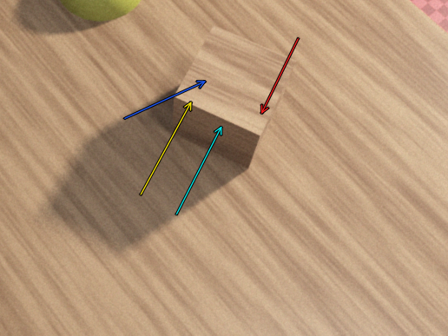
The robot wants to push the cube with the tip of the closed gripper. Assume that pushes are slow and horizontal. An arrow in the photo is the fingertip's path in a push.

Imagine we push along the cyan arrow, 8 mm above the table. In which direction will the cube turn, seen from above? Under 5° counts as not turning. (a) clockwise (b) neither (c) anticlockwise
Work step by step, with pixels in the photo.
The push goes from (176, 214) to (221, 127).
In the photo, it goes mostly up.
The center of mass is at (231, 99). Projected to the push's height, it's at (228, 111).
The push's line passes through the center of mass.
Pushing up, through the center of mass, slides it with almost no turn.
Answer: b
